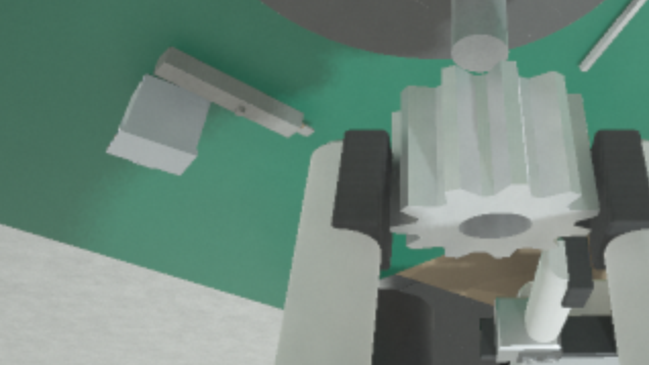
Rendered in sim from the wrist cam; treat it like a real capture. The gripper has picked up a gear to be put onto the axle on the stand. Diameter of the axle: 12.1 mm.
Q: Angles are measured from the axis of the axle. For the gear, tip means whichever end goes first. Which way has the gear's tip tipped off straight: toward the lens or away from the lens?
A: Toward the lens, by 6°.

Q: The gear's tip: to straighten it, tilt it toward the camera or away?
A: Away, by 6°.
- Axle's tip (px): (479, 53)
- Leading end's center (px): (487, 113)
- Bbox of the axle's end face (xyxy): [451, 34, 508, 71]
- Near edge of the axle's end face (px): (479, 34)
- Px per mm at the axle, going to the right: 4.8
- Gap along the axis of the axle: 1.46 cm
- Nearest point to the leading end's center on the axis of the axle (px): (480, 110)
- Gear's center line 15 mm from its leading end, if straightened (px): (488, 180)
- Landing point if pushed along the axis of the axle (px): (486, 57)
